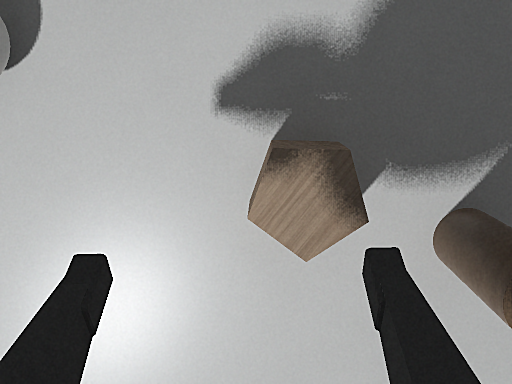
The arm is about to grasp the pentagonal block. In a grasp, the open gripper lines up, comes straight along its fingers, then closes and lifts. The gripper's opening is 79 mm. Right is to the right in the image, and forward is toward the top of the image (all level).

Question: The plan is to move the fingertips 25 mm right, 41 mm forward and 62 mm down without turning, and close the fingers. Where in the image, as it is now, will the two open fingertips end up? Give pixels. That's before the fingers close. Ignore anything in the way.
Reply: [208, 122] and [398, 117]

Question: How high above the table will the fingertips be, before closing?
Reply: 32 mm

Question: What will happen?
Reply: The fingers miss it, and close on air.
